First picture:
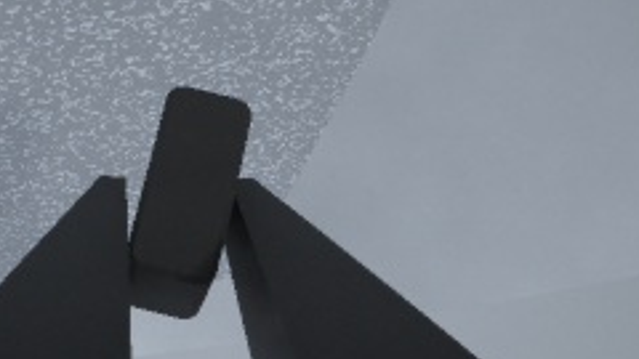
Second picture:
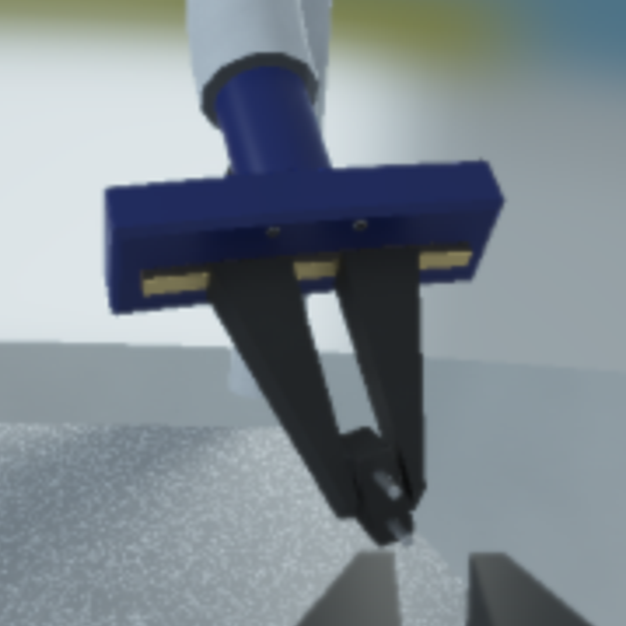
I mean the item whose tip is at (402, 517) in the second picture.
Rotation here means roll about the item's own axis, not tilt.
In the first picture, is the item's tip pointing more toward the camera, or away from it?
away

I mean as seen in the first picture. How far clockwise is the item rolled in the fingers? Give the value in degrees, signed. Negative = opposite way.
+13.6

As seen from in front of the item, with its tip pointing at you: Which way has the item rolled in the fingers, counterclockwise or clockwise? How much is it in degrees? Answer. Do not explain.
counterclockwise, 13.6 degrees

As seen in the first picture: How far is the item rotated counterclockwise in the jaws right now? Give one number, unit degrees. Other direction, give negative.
-13.6
